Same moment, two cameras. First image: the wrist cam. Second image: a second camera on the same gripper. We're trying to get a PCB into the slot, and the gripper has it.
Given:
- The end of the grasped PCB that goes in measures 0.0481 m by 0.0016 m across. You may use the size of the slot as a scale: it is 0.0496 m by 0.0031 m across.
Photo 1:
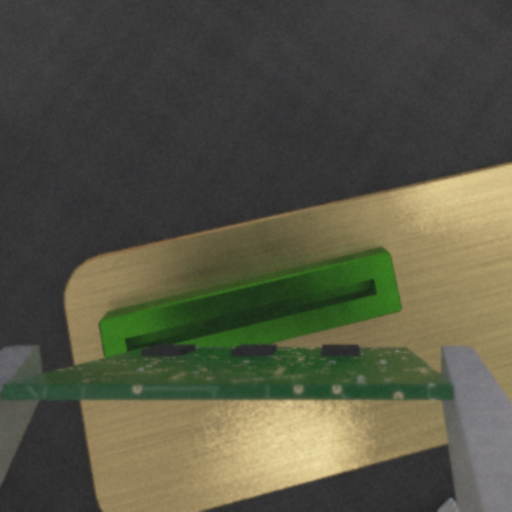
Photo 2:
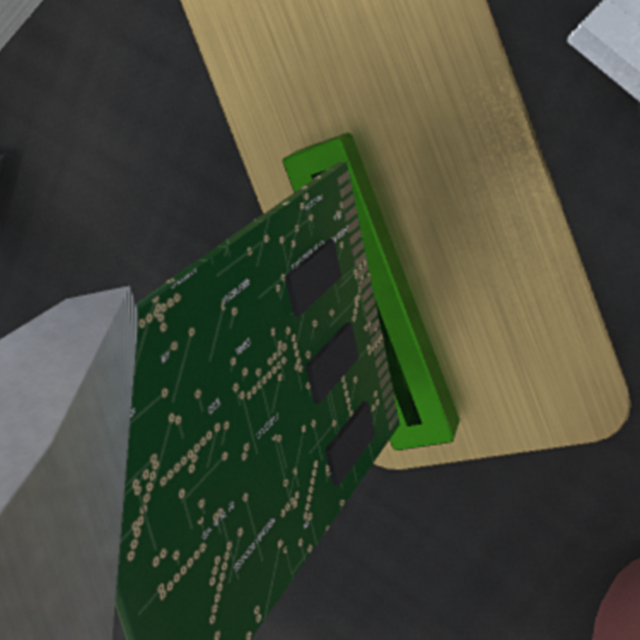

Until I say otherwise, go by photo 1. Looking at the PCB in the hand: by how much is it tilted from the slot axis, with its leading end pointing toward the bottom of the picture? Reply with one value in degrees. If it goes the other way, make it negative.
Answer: 12

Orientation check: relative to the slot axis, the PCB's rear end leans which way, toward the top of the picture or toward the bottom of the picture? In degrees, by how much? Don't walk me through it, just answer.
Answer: Up, 12 deg

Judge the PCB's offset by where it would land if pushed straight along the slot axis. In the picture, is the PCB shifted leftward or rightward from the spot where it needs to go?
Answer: It's shifted rightward.

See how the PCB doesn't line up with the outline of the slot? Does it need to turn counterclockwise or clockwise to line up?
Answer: counterclockwise

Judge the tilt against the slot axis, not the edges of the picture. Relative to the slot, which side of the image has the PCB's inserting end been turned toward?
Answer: Right

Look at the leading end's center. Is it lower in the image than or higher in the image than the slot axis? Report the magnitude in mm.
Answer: Lower, 4.1 mm

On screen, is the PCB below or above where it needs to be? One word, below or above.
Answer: below
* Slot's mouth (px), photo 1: (253, 316)
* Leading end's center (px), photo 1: (275, 351)
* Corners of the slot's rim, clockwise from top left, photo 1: (124, 338), (373, 278), (377, 294), (127, 355)
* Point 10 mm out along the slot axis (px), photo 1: (253, 329)
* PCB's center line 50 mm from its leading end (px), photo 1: (241, 380)
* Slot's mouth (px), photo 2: (367, 300)
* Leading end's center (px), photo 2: (370, 298)
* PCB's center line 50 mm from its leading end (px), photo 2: (182, 497)
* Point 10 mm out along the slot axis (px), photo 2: (351, 322)
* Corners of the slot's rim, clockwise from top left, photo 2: (310, 174), (325, 169), (423, 424), (407, 427)
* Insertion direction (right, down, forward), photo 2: [0.38, -0.20, 0.90]
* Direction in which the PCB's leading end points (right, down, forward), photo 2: [0.54, -0.32, 0.78]
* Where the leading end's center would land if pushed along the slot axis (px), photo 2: (385, 277)
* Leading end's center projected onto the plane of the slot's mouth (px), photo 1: (274, 337)

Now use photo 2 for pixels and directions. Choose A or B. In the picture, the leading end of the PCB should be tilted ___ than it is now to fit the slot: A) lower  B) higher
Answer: A

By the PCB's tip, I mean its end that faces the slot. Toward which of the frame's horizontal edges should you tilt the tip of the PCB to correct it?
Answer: Toward the bottom edge
